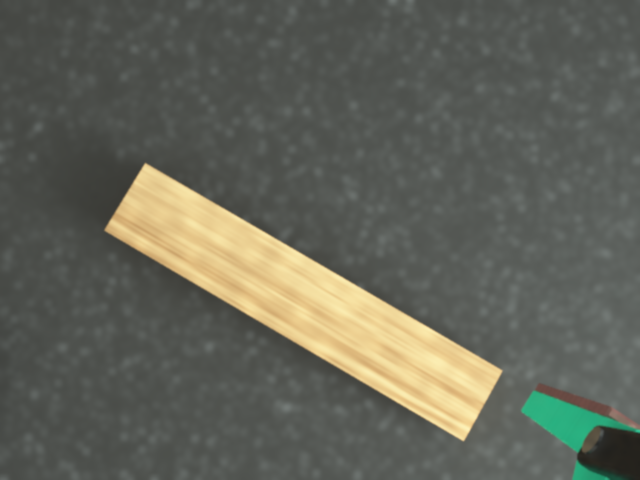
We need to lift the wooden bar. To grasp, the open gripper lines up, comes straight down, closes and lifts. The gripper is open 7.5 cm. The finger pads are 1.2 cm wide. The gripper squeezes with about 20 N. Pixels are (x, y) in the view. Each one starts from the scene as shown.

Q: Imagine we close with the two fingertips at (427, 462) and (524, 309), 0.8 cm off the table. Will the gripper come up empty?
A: No

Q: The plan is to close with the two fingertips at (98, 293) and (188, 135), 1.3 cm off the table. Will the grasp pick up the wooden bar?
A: Yes

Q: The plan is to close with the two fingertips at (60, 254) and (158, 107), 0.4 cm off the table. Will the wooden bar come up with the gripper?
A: No.

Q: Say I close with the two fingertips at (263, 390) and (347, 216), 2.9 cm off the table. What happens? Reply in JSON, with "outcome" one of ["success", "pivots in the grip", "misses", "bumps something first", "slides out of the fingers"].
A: {"outcome": "misses"}

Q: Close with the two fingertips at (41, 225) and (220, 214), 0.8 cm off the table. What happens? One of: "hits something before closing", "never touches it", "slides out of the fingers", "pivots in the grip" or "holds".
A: hits something before closing

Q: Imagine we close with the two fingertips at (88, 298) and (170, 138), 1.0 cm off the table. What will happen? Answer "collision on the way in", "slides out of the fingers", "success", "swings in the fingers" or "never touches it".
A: success

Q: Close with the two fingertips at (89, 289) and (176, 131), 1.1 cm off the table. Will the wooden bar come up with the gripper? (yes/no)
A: yes

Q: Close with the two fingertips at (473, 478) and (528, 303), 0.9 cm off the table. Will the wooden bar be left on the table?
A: Yes.

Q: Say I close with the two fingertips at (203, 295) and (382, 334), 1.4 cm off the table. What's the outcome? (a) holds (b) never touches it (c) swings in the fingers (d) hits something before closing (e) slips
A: d
